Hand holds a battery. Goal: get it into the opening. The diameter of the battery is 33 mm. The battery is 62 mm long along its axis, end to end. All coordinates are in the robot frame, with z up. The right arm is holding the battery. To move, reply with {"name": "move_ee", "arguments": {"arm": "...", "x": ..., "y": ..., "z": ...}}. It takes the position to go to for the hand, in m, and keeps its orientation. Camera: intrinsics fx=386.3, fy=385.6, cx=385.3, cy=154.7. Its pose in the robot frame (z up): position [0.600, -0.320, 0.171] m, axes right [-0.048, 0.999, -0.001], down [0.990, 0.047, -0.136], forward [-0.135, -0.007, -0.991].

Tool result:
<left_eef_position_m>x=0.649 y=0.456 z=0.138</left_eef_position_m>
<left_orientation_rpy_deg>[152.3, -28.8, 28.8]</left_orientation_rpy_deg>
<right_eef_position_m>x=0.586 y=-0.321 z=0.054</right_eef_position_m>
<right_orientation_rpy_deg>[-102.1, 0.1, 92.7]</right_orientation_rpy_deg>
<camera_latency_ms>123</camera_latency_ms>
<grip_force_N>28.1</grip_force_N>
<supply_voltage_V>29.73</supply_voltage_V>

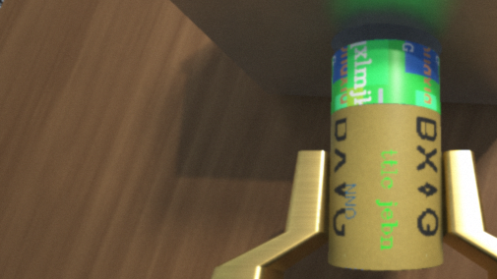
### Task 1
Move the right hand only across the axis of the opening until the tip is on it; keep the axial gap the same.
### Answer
{"name": "move_ee", "arguments": {"arm": "right", "x": 0.586, "y": -0.321, "z": 0.053}}
